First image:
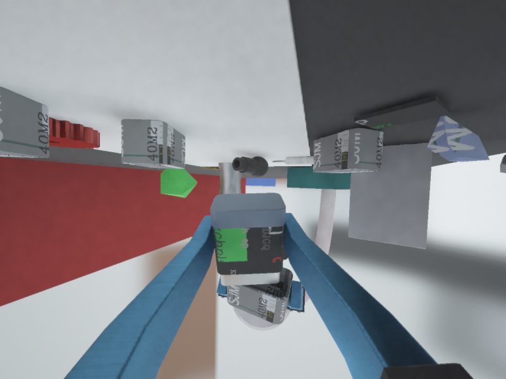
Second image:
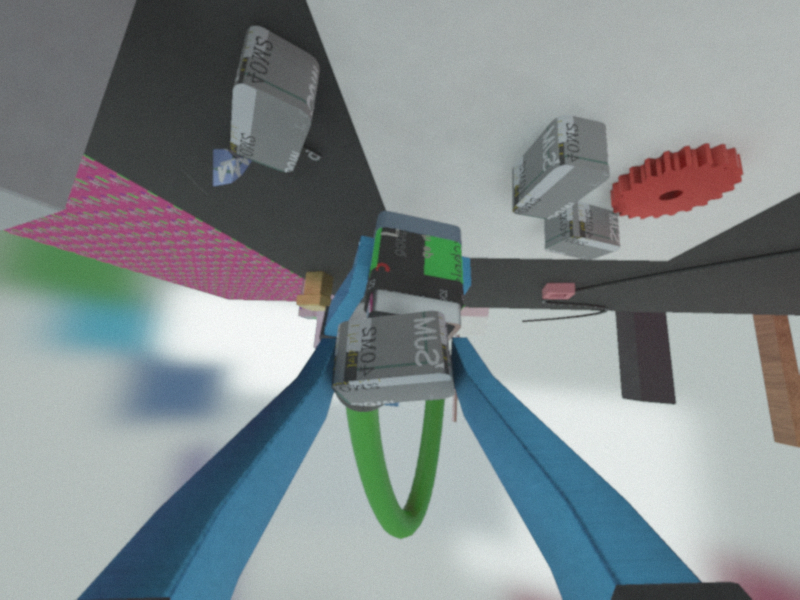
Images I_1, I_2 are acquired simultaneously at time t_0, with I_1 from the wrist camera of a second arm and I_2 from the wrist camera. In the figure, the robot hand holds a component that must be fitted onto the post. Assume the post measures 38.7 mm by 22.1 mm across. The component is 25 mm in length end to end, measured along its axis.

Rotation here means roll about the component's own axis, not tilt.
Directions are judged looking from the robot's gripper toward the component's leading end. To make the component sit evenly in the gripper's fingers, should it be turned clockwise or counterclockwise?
Clockwise
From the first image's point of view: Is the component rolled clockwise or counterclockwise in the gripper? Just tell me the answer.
Clockwise
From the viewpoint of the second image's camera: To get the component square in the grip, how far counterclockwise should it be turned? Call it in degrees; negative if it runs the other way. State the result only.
-12
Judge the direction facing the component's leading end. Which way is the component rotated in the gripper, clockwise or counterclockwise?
Clockwise
